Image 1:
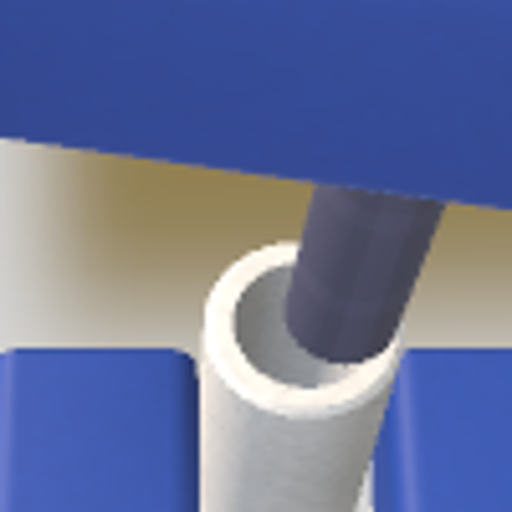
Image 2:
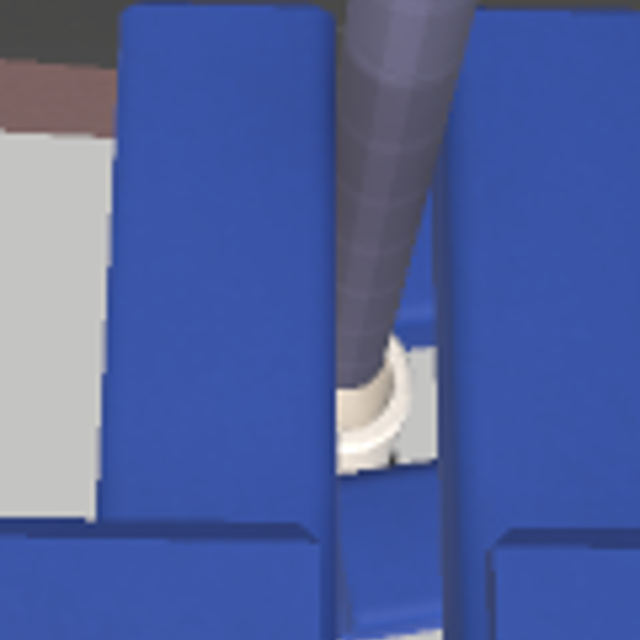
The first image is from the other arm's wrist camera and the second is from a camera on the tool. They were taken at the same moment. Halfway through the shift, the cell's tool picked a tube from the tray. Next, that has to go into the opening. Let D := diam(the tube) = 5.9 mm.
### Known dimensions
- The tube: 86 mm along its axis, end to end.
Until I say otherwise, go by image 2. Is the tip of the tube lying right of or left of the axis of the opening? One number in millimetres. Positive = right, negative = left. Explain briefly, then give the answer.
Leading end at (345,350), opening at (343,380)
Gap along the axis ≈ 1.8 mm
Pushed straight in, it lands at (344,357)
Its miss has a component of 1.4 px right
Scale that way ≈ 13.65 px/mm
Offset = 1.4 / 13.65 = 0.1 mm
=> 0.1
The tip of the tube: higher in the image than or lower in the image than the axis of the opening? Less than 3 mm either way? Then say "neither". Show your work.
Leading end at (345,350), opening at (343,380)
Gap along the axis ≈ 1.8 mm
Pushed straight in, it lands at (344,357)
Its miss has a component of 22.9 px up in the image
Scale that way ≈ 13.52 px/mm
Offset = 22.9 / 13.52 = 1.7 mm
=> neither
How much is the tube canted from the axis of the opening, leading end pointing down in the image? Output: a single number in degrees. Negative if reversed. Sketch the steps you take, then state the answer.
Leading end at (345,350)
50 mm back along its center line: (405,35)
If it were straight, that would be at (407,79)
The difference has a component of 44.3 px up in the image
At about 19.29 px/mm, that's 44.3 / 19.29 = 2.3 mm
Its back end leans asin(2.3 / 50) = 3° that way, so its leading end points down in the image
=> 3
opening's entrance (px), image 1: (304,324)
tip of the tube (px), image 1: (341,313)
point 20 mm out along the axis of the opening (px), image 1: (348,89)
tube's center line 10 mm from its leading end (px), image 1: (375,207)
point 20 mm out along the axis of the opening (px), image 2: (361,303)
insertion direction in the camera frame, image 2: [0.00, 0.43, 0.90]
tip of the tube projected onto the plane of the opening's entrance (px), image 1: (337,330)
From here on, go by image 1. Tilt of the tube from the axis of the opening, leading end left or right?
left
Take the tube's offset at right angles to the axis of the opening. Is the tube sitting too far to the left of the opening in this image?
No
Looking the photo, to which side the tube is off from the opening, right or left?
Right
